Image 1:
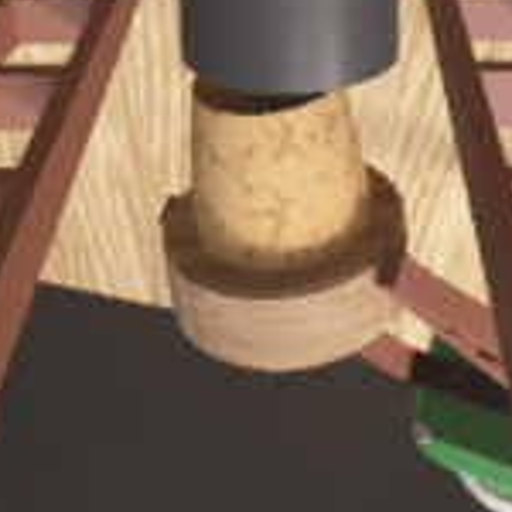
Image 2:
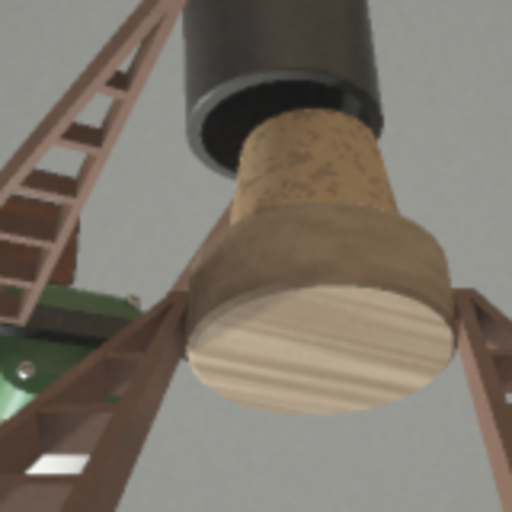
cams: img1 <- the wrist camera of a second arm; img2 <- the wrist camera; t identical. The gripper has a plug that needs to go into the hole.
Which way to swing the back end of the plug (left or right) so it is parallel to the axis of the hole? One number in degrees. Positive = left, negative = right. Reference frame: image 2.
-1
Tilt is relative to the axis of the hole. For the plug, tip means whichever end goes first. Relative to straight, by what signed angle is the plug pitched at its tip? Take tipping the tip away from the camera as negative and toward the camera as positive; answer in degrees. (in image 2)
-8°
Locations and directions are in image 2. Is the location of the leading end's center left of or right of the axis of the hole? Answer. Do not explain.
Right
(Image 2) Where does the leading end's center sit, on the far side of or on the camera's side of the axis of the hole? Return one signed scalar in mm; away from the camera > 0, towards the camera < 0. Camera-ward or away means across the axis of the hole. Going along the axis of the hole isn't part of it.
1.4
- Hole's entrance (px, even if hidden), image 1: [290, 51]
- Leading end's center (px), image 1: [265, 77]
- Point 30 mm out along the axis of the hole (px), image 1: [291, 207]
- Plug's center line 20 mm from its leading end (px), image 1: [277, 174]
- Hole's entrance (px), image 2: [285, 134]
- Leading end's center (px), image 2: [310, 158]
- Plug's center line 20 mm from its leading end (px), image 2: [315, 242]
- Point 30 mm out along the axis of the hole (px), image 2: [296, 271]
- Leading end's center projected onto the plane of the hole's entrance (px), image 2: [308, 136]
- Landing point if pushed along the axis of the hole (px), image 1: [265, 49]
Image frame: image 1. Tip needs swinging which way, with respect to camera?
Away from the camera.
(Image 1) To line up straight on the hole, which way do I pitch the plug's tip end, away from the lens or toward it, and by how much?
Away from the lens, 6°
